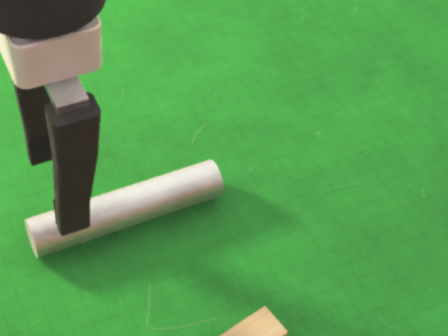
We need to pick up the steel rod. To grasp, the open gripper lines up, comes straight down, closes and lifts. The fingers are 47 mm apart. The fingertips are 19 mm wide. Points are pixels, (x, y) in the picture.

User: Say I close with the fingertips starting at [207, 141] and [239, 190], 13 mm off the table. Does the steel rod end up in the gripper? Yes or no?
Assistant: No
